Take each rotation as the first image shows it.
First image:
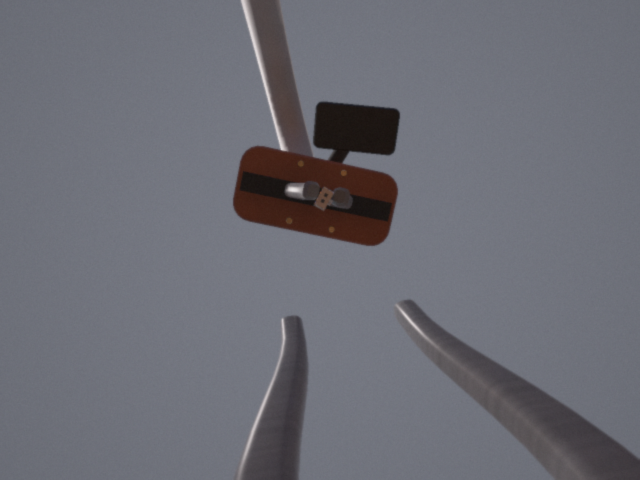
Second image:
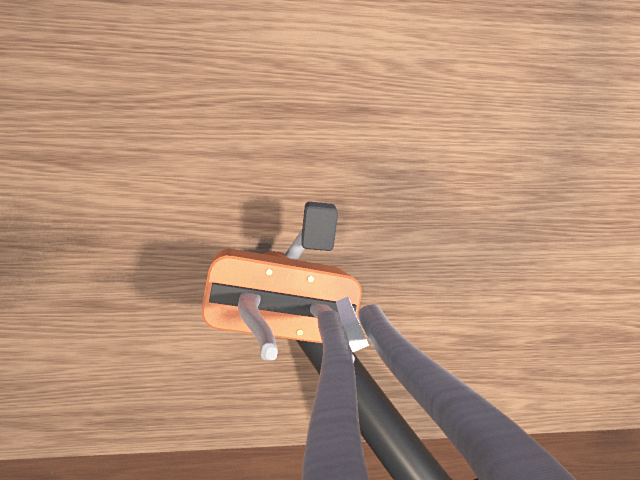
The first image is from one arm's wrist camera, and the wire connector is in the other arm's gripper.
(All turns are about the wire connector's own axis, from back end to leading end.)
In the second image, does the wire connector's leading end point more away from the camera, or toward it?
away

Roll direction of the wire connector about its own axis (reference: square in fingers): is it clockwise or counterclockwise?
clockwise
